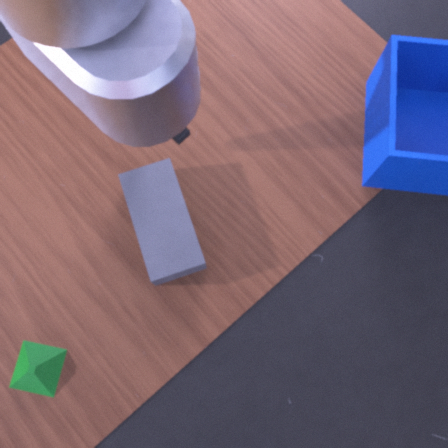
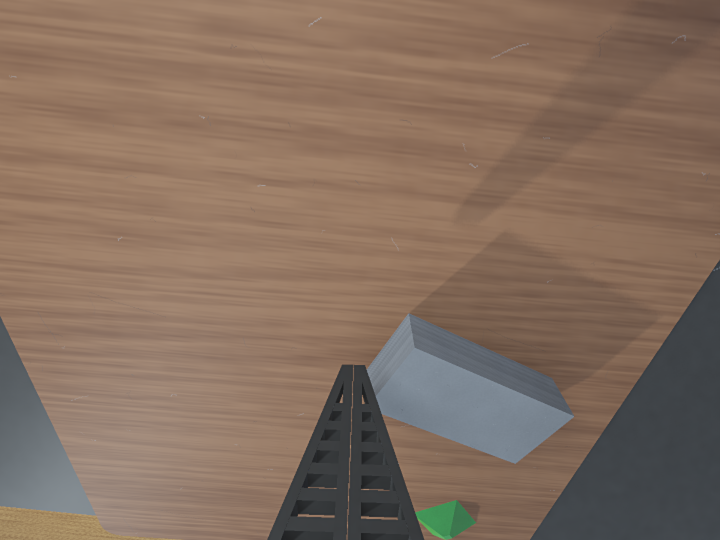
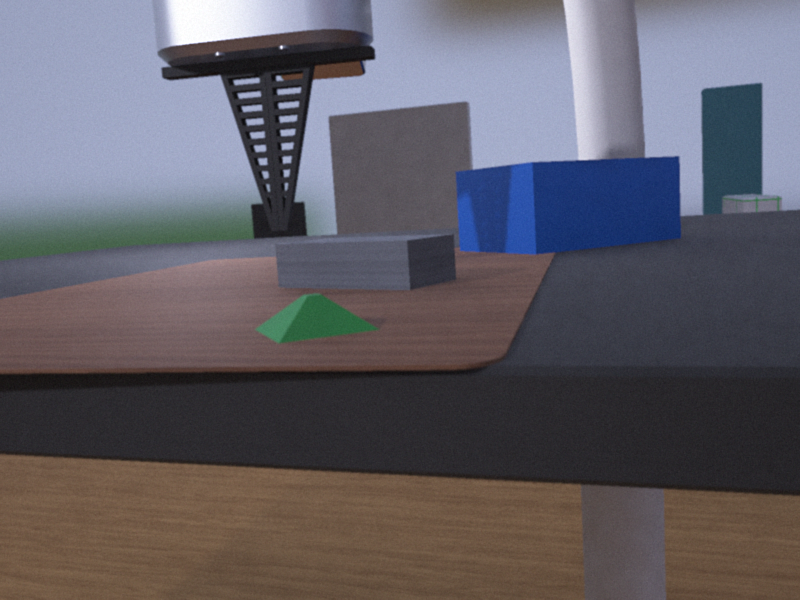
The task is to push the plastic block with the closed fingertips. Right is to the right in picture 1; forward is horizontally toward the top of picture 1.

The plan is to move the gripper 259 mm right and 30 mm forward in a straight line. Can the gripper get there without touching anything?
No.
